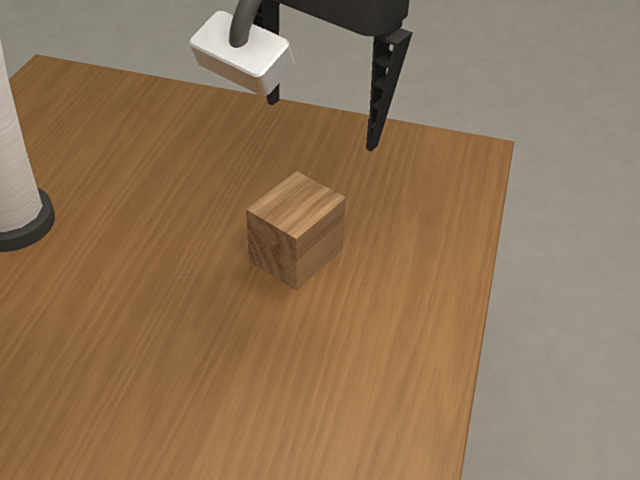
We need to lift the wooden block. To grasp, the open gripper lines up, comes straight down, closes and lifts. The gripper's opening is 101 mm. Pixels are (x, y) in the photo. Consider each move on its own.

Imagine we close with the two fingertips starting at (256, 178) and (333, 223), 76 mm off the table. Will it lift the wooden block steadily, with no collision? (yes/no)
no

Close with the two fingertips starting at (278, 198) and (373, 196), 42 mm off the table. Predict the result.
It slips out as the fingers close.

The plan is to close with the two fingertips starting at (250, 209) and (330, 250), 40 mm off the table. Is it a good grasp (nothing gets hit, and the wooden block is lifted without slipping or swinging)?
Yes

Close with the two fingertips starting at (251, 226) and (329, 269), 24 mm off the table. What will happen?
It's held firmly, and lifts cleanly.

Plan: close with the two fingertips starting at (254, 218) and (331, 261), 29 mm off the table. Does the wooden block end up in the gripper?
Yes

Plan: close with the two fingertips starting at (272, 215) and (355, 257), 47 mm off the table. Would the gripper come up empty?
Yes

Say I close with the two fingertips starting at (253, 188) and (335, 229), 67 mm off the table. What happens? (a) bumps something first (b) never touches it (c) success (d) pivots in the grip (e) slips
c

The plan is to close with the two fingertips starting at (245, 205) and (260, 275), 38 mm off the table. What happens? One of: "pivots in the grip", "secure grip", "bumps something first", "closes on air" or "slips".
slips

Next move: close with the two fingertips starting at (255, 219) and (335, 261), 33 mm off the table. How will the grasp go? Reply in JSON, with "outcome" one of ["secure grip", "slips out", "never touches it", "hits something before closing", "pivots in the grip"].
{"outcome": "secure grip"}

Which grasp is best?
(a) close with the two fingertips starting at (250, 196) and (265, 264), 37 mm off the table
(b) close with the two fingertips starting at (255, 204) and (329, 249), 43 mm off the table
(b)
